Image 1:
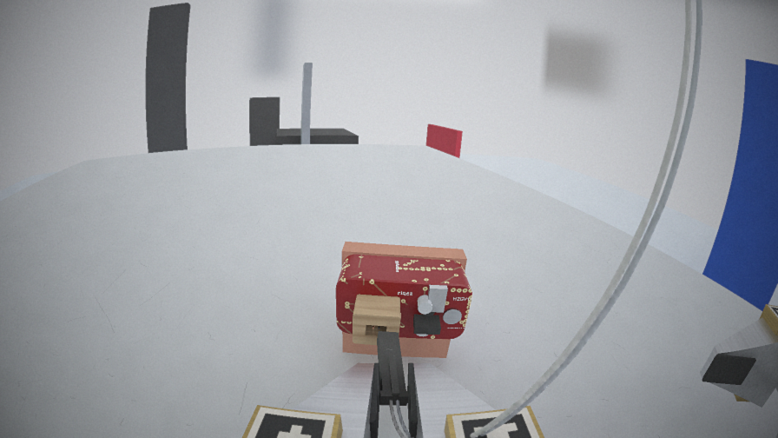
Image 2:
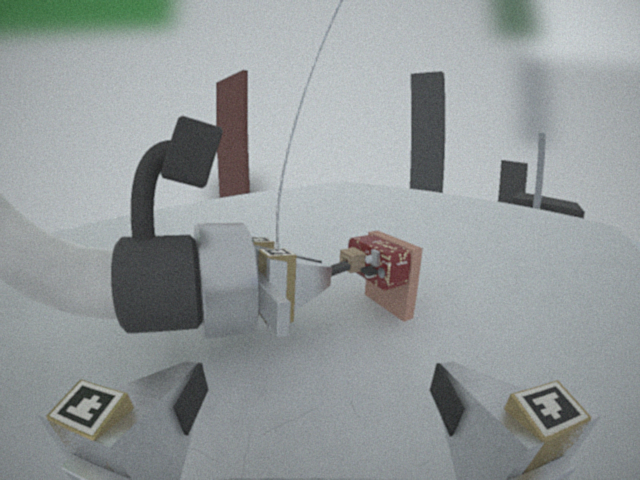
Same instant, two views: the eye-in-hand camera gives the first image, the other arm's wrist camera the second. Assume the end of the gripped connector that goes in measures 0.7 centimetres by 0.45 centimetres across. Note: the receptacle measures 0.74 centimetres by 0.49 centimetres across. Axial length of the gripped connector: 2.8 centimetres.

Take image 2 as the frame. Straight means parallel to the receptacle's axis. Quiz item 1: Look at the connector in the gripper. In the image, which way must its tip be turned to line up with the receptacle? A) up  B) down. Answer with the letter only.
B
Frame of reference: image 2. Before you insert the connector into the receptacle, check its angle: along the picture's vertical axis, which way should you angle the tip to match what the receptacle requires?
Down
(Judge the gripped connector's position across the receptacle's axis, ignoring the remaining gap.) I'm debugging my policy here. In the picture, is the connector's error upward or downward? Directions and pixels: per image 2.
Downward
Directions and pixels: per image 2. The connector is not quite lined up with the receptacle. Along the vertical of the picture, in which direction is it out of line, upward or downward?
Downward
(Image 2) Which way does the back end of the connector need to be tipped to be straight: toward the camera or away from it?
The back end needs to be tipped away from the camera.
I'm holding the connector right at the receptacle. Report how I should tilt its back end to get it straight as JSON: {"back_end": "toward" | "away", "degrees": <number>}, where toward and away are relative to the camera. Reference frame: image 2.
{"back_end": "away", "degrees": 3}
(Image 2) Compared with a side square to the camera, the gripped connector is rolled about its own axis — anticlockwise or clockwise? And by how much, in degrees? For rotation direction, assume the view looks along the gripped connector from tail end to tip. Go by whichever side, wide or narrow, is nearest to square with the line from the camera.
Hard to tell from this view: somewhere between 51 degrees clockwise and 3 degrees clockwise. A closer look or another angle would help.
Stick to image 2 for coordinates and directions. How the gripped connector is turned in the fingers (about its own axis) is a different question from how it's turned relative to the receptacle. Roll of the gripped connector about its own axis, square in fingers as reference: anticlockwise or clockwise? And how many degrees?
Clockwise, 9 degrees
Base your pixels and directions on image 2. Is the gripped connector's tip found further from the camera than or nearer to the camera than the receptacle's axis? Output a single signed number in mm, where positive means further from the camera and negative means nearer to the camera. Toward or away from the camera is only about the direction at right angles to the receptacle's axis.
-3.2
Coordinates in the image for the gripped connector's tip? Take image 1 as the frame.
(387, 335)
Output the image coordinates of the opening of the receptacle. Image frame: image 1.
(375, 330)
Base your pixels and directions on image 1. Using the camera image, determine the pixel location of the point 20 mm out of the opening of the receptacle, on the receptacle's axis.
(372, 371)
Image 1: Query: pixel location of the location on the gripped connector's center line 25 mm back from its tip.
(393, 392)
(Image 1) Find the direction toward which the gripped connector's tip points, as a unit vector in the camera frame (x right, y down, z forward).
[-0.07, -0.42, 0.90]
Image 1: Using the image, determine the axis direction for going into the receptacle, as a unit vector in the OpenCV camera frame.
[0.02, -0.35, 0.94]
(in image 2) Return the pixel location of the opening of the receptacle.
(345, 261)
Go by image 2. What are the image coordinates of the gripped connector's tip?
(347, 265)
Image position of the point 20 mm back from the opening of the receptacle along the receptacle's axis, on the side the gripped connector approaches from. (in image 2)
(321, 266)
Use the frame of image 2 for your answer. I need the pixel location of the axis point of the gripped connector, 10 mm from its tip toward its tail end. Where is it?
(336, 269)
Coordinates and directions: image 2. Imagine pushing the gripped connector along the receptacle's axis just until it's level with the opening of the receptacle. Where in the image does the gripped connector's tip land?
(348, 265)
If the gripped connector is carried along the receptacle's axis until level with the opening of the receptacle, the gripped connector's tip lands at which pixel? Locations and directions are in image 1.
(387, 334)
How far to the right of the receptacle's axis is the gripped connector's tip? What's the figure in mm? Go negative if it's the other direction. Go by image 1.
+4.1
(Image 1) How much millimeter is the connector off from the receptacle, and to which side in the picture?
4.1 mm to the right
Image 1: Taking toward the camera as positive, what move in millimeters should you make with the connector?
1.4 mm
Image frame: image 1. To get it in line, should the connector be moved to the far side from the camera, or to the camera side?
To the camera side, 1.4 mm.
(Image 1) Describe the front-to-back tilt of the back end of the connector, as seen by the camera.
Leaning away from the camera
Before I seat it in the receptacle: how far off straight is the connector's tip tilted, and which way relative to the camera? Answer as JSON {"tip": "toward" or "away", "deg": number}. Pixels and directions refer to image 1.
{"tip": "toward", "deg": 4}
